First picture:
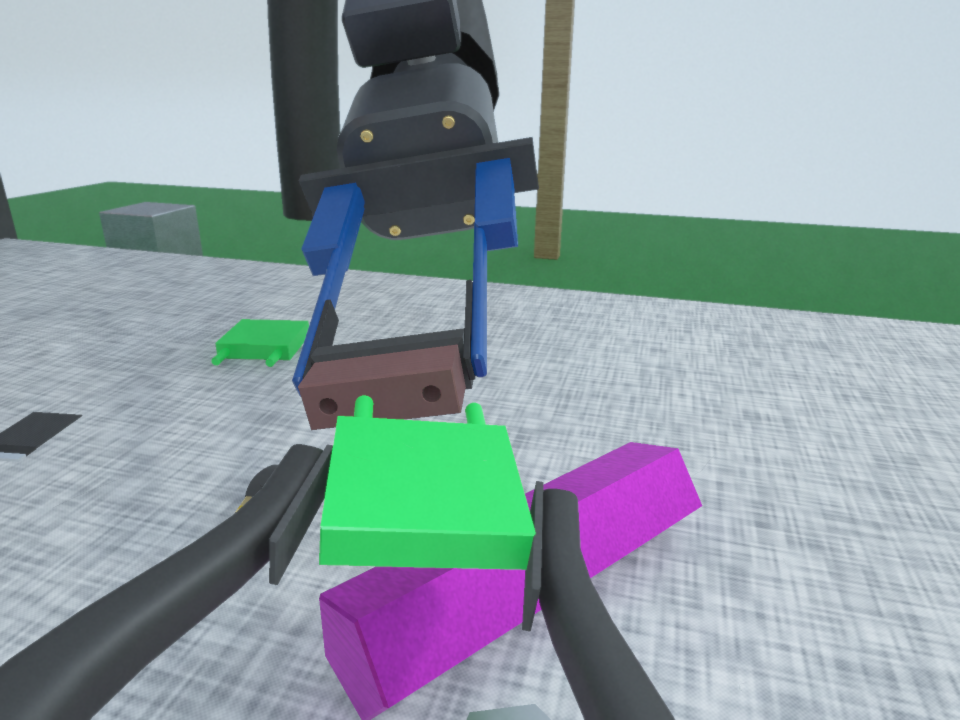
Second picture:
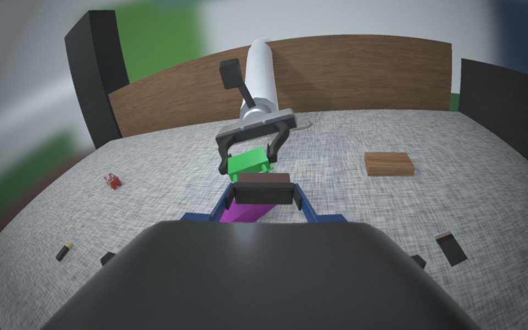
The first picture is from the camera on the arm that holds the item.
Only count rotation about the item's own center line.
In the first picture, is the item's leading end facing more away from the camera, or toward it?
Away
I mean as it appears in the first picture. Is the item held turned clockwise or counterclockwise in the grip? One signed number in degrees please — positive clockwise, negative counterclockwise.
0
